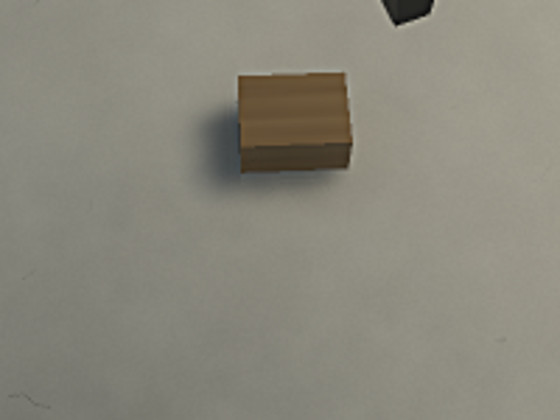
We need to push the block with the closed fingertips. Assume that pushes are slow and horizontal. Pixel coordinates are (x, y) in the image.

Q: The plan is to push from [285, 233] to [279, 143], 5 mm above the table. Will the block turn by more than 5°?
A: Yes

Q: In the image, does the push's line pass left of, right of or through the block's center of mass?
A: Left of it

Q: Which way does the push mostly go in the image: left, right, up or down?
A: up
